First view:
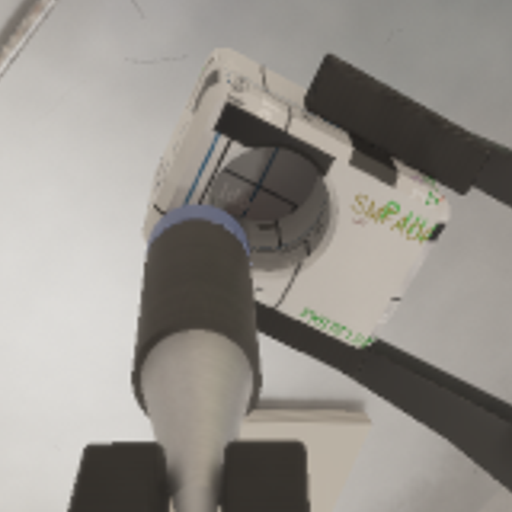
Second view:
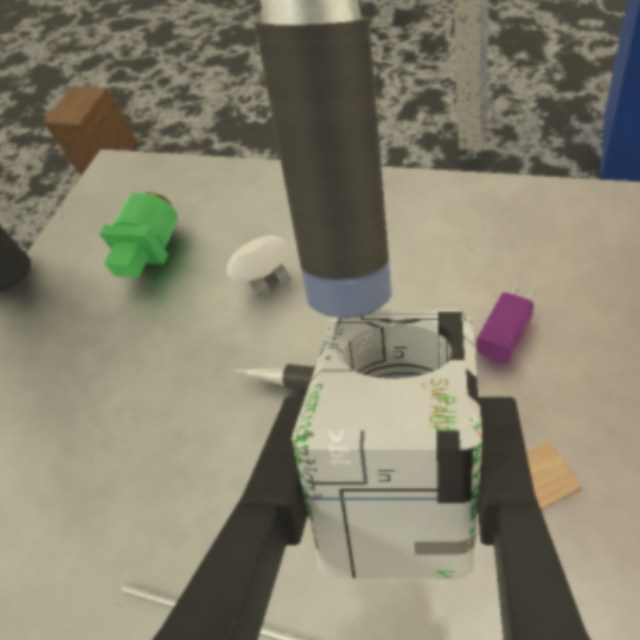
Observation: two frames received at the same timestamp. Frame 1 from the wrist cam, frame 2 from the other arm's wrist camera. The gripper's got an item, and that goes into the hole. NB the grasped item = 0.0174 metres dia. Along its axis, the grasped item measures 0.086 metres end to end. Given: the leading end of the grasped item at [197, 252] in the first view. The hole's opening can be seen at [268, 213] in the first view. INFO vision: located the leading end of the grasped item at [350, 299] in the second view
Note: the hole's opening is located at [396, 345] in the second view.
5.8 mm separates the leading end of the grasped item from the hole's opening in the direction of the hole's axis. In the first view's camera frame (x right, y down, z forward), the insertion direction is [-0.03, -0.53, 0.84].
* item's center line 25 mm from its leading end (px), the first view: [197, 313]
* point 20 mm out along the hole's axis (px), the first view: [273, 252]
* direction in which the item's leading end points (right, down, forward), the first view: [-0.05, -0.56, 0.83]
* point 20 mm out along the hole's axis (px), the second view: [391, 247]
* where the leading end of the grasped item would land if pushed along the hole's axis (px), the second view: [353, 324]
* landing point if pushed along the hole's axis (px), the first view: [198, 241]
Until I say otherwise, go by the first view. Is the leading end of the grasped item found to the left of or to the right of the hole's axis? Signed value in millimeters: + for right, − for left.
-12
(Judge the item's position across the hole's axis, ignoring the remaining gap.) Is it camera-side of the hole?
No.
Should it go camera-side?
Yes.
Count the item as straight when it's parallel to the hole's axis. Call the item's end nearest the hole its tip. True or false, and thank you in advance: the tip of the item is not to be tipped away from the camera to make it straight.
False
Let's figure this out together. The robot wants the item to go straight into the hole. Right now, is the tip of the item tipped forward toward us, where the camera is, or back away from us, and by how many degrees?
Forward toward us, 2 degrees.
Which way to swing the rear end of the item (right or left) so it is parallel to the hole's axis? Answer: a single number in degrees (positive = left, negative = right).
1
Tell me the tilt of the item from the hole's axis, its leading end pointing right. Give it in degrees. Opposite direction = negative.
-1
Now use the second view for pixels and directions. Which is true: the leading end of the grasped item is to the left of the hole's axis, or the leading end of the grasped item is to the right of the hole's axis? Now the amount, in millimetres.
left, 9 mm
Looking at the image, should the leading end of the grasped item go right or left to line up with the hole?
right
